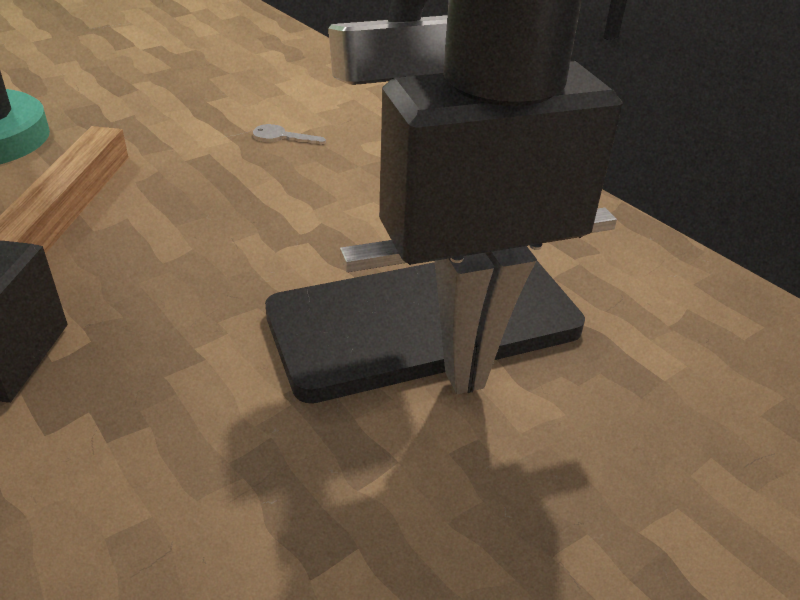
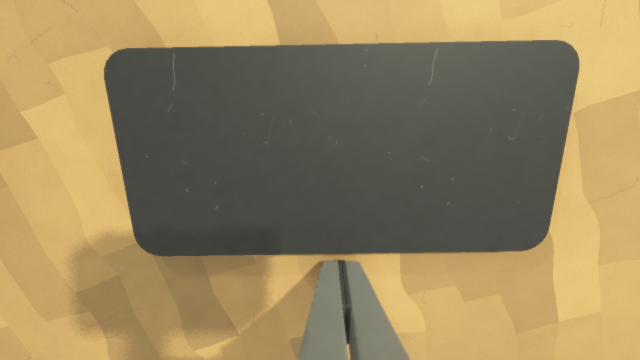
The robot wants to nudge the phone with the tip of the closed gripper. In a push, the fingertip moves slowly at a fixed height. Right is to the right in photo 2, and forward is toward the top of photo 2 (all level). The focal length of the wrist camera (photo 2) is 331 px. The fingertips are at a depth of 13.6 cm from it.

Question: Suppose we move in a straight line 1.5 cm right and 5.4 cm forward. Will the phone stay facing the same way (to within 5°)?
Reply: No

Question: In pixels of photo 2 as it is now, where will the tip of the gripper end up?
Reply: (385, 147)

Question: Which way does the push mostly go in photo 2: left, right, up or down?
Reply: up

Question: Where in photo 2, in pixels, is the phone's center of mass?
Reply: (339, 155)

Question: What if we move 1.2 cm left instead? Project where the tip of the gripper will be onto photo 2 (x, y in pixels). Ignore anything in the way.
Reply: (312, 275)
